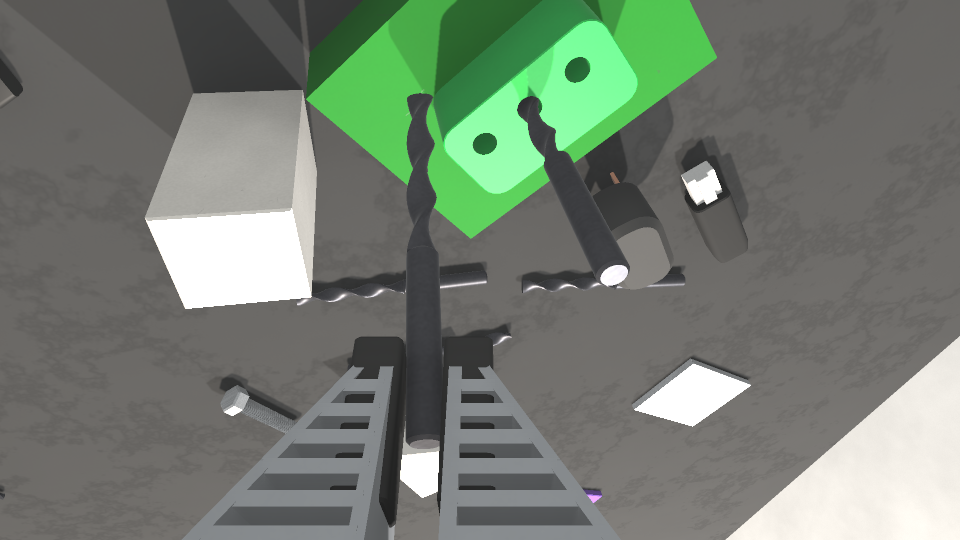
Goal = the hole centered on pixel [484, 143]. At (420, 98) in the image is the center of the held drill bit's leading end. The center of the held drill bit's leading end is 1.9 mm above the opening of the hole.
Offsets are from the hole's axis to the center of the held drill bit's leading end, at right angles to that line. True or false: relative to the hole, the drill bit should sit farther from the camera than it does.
True
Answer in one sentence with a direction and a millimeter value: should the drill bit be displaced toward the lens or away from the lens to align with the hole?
It should be displaced 19.3 mm away from the lens.
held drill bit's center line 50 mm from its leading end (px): (422, 266)
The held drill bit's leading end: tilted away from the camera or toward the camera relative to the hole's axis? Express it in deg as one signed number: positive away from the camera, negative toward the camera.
-11.0
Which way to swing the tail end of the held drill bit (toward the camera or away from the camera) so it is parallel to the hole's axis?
toward
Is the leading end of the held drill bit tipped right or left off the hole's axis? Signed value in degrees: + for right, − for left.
8.8
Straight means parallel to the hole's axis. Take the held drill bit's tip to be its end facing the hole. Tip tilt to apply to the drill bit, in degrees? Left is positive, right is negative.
+8.8°
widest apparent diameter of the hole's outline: 25 px
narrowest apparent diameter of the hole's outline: 21 px
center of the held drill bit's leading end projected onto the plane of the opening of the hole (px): (419, 94)
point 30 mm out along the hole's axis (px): (508, 210)
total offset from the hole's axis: 23.1 mm
